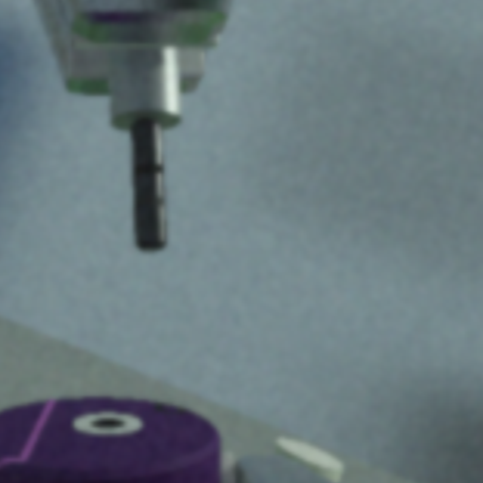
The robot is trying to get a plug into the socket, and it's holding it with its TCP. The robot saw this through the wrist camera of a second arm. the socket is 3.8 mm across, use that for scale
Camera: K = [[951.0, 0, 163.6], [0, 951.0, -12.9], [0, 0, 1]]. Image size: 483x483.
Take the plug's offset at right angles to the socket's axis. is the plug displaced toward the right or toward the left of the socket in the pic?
toward the right
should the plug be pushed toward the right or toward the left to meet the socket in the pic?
toward the left
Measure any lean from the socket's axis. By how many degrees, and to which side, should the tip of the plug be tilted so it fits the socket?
2.7° to the left
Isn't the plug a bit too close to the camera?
Yes
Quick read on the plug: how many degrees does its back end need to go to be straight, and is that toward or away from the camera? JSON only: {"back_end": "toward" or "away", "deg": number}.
{"back_end": "toward", "deg": 17.4}
